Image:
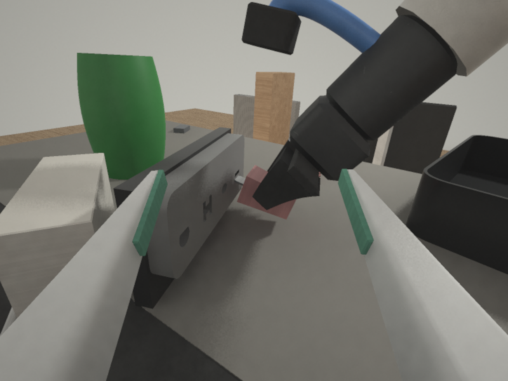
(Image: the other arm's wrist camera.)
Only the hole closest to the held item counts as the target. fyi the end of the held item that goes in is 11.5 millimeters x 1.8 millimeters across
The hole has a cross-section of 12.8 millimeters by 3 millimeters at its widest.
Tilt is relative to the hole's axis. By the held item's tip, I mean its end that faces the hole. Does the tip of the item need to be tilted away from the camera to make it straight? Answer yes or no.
yes
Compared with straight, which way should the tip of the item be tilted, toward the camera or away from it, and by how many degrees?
Away from the camera, 5.6°
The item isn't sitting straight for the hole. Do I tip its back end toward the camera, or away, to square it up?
Toward
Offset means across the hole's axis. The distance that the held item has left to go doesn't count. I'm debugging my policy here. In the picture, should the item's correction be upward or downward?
Upward
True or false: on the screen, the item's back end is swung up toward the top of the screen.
False
